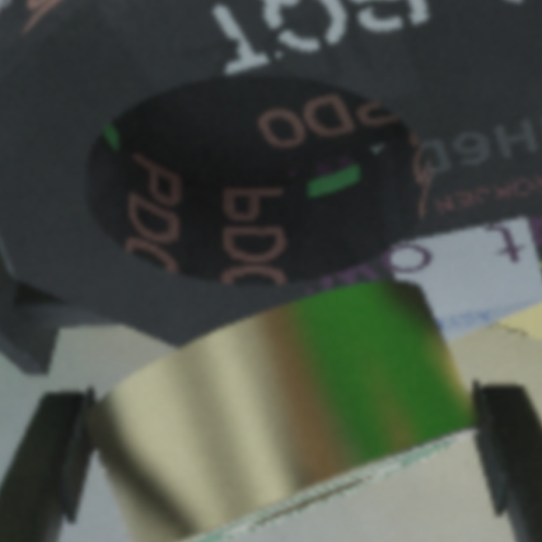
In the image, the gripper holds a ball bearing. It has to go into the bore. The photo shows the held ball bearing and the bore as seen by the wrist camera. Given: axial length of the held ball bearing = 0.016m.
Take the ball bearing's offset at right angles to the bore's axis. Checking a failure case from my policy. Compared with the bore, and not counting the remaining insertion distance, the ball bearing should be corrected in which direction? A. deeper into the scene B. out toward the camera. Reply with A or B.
B

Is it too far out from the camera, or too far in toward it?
Too far out from the camera, 4 mm.

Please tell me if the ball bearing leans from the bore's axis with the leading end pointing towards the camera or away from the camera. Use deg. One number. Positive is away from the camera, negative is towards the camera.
-14.3

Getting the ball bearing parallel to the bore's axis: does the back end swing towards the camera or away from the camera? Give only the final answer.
towards

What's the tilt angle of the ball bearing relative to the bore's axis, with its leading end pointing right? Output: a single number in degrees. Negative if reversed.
-21.6
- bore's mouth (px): (257, 194)
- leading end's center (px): (256, 362)
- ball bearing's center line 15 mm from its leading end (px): (308, 490)
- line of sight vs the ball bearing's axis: 78.6°
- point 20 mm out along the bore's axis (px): (257, 348)
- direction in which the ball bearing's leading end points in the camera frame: [-0.37, -0.90, 0.22]
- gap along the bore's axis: 20 mm
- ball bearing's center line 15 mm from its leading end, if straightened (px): (256, 493)
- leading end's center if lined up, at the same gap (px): (257, 344)
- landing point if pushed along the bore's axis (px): (256, 215)
